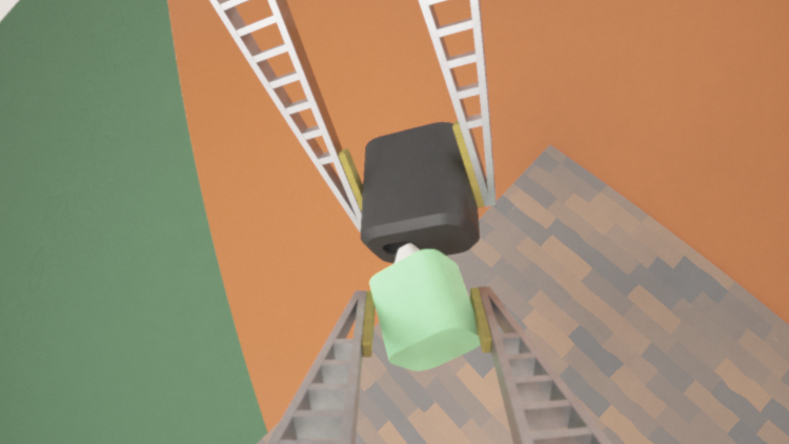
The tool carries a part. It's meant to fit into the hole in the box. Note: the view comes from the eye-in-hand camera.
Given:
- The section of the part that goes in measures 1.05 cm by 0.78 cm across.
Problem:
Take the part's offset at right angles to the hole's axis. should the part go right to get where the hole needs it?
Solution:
no
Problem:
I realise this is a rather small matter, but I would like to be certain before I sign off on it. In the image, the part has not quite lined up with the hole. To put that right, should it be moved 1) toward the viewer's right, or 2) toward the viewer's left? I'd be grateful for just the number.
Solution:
2
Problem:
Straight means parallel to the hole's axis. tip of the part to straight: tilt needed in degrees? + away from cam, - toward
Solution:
-6°
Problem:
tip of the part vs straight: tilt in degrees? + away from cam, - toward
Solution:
+6°
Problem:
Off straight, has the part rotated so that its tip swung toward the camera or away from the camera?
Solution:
Away from the camera
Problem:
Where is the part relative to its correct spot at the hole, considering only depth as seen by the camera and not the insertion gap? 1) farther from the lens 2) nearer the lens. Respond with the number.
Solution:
2
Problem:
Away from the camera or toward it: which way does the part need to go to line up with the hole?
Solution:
away
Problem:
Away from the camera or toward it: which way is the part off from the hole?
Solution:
toward
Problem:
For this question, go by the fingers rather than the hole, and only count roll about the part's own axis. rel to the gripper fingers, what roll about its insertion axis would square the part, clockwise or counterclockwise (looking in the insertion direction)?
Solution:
clockwise
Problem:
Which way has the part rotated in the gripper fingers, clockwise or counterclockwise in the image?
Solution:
Counterclockwise
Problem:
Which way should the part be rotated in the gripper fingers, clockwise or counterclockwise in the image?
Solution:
Clockwise
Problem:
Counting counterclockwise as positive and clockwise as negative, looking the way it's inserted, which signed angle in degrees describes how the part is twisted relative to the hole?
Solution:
10°
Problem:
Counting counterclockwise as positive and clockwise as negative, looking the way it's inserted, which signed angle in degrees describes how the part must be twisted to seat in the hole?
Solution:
-10°
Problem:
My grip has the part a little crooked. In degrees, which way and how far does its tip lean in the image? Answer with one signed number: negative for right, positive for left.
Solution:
14°
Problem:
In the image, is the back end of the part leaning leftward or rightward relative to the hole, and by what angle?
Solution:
Rightward, 14°
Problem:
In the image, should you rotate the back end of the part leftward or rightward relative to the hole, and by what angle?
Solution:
Leftward, 14°
